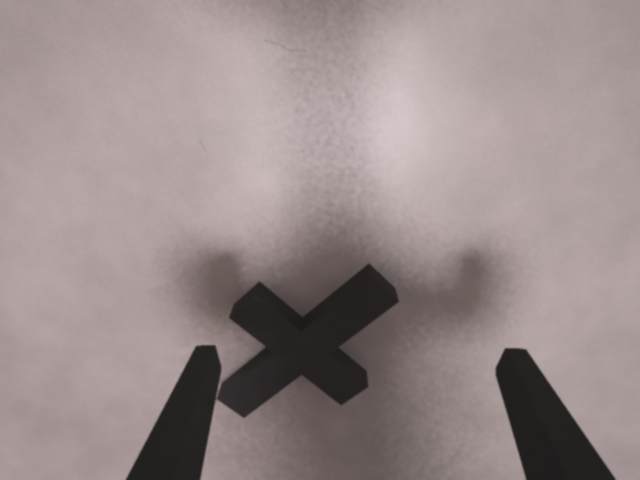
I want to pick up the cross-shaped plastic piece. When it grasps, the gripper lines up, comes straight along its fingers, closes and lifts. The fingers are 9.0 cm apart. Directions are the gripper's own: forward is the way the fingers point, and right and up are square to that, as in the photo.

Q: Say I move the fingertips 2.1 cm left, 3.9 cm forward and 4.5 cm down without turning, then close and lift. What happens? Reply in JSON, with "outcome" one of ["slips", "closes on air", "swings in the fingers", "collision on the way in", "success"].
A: {"outcome": "success"}

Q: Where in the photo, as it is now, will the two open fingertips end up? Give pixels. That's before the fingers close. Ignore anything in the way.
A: (206, 339) and (400, 341)
